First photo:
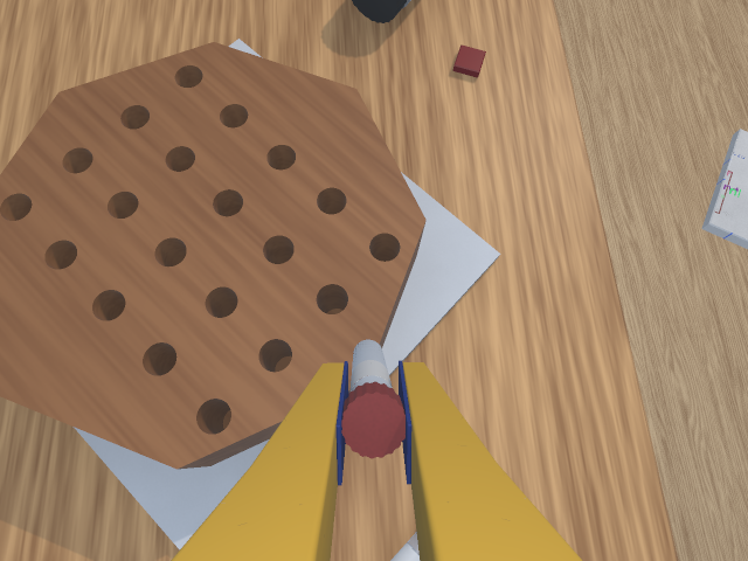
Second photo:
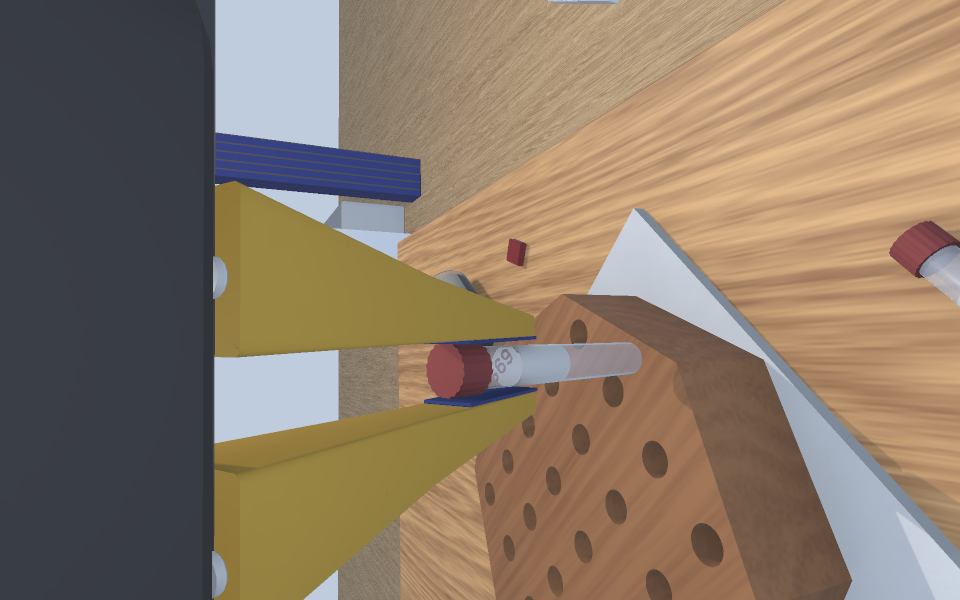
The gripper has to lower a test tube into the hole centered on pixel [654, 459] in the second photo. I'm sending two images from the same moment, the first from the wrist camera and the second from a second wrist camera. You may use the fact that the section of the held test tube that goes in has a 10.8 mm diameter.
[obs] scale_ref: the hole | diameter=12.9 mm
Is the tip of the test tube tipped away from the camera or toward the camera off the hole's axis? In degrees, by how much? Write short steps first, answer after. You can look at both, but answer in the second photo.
If it were straight, the test tube would be seen about 50° from end-on
It's seen about 30° from end-on
Its tail end leans 50 - 30 = 20° toward the camera, so its tip points away from the camera
So: 20° away

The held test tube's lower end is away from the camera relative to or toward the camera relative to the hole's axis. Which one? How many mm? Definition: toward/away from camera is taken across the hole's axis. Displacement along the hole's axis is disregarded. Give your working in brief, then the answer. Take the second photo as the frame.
The second photo: tip at [629, 358], hole at [654, 459]
The first photo: tip at [368, 353], hole at [275, 355]
Let g be the gap along the axis, d the offset away from the second photo's camera, and s the offset downward in the second photo
s ≈ -34.9 mm
In the second photo it looks 1.3 mm out along the axis: 0.76 g + 0.65 d + 0.07 s = 1.3
In the first photo it looks -22.4 mm out along the axis: 0.24 g + 0.81 d + 0.53 s = -22.4
Solving: g = 12.1 mm, d = -8.4 mm
So: 8.4 mm toward

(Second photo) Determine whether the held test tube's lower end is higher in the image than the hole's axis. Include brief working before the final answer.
Tip at [629, 358], hole at [654, 459]
Gap along the axis ≈ 12.4 mm
Pushed straight in, it lands at [657, 357]
Its miss has a component of 101.9 px up in the image
Scale that way ≈ 2.92 px/mm
Offset = 101.9 / 2.92 = 34.9 mm
So: yes
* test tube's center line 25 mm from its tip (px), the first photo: [369, 367]
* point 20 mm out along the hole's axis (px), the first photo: [266, 345]
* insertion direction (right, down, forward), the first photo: [-0.03, 0.32, 0.95]
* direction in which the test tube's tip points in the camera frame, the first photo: [-0.04, -0.02, 1.00]
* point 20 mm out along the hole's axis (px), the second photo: [608, 465]
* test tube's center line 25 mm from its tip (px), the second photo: [587, 360]
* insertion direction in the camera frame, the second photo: [0.91, 0.02, 0.42]
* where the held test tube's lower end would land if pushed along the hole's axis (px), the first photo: [367, 359]
